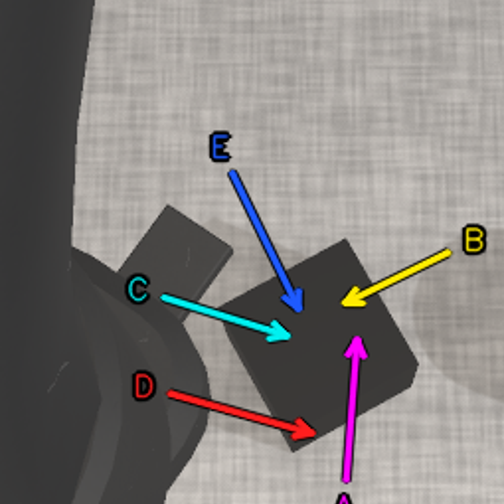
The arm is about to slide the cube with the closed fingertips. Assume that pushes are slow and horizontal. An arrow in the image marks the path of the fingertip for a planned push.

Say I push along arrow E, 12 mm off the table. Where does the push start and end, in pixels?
From (232, 173) to (298, 308)

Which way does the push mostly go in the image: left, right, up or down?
down

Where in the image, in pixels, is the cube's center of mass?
(318, 349)

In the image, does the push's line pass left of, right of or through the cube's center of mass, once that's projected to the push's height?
Through it

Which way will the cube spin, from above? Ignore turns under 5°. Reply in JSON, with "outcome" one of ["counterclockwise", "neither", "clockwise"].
{"outcome": "neither"}
